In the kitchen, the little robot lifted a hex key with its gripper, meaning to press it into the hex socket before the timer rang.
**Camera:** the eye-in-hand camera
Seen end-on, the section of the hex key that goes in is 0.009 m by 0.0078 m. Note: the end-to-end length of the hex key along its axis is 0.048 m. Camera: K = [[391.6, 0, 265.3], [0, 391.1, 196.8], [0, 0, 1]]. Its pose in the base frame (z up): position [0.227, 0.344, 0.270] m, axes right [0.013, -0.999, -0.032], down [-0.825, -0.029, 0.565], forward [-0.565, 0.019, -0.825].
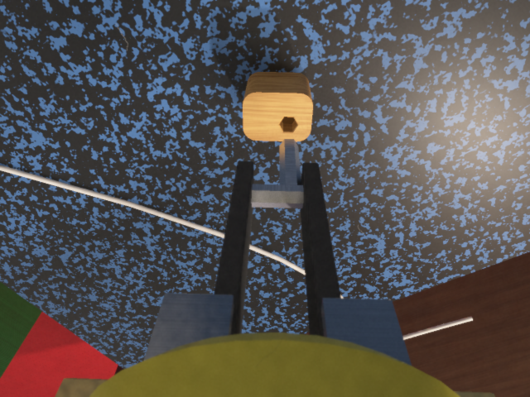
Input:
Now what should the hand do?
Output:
It's lined up and straight, so guide it straight in.
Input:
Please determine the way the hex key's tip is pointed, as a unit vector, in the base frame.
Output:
[0.00, 0.00, -1.00]
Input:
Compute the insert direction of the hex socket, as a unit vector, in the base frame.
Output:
[0.00, 0.00, -1.00]
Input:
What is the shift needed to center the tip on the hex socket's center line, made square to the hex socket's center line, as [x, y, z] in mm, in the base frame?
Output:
[-0.3, -0.2, 0.0]
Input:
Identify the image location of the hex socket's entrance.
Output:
[288, 124]
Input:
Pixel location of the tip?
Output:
[288, 145]
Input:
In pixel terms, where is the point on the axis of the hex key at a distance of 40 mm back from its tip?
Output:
[290, 191]
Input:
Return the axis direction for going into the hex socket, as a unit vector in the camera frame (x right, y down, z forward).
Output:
[0.03, -0.56, 0.82]
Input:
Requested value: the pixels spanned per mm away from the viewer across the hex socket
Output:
1.7
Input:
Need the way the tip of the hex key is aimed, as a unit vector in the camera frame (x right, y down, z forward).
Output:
[0.03, -0.57, 0.82]
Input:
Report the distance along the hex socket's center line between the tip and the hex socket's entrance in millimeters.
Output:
25.4 mm
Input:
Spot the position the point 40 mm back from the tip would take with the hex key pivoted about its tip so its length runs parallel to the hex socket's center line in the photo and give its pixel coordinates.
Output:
[290, 191]
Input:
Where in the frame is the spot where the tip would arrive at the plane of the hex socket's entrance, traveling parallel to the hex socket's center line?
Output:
[288, 124]
